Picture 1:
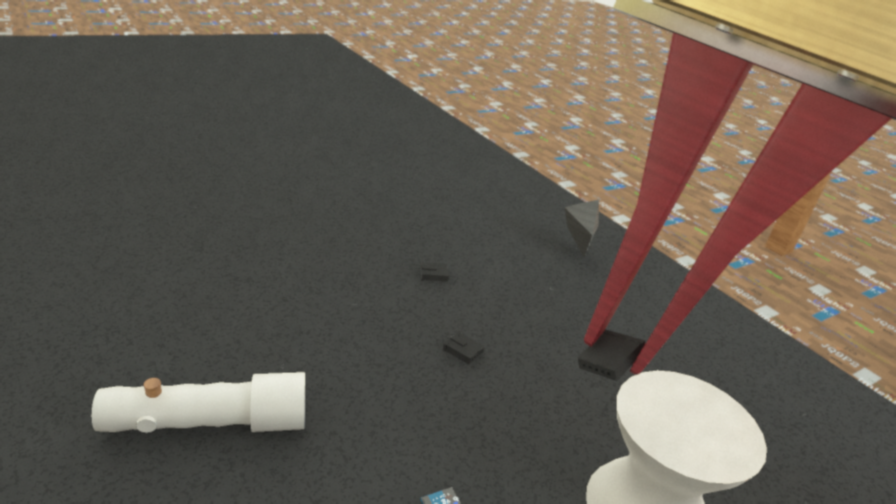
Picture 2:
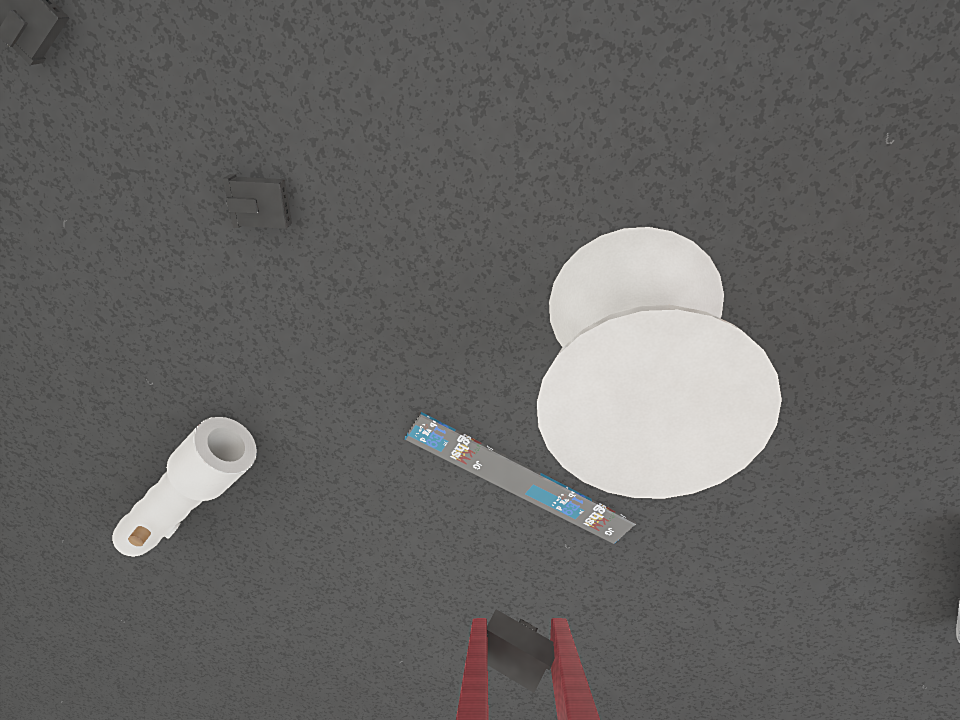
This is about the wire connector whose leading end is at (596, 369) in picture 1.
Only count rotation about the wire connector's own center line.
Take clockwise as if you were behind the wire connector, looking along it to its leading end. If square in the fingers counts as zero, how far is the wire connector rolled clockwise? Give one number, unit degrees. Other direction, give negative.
+27.9
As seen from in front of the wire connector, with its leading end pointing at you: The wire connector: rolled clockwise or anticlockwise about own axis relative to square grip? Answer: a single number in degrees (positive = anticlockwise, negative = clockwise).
+27.9
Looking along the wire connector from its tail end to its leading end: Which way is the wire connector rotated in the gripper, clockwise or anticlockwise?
Clockwise
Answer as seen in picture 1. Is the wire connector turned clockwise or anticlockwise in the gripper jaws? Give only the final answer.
Anticlockwise
